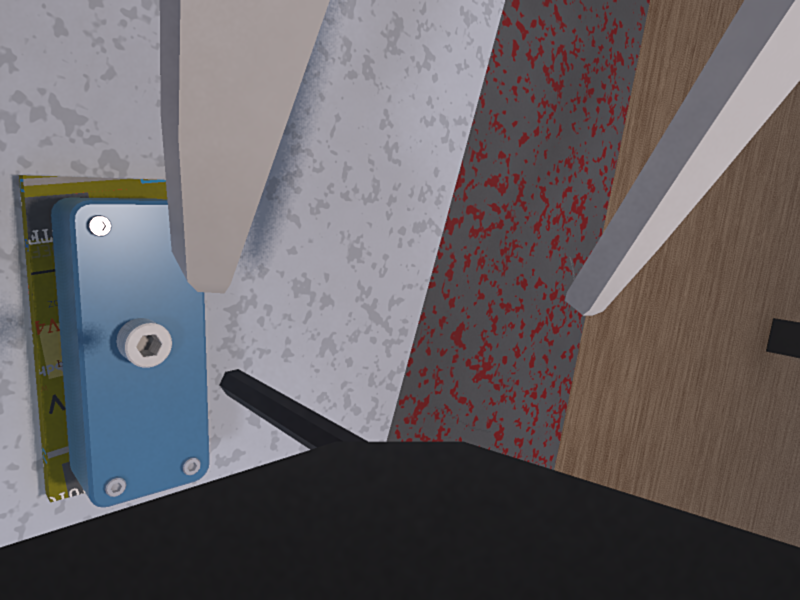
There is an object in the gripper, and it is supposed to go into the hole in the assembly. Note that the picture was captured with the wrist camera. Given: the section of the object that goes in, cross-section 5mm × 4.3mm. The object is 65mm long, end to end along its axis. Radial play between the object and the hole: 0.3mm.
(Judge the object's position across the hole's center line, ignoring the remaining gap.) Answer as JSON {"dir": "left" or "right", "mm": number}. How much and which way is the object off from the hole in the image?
{"dir": "right", "mm": 1.2}
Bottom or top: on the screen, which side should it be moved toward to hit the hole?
bottom
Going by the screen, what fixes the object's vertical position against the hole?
Bring it lower
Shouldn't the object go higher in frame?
No
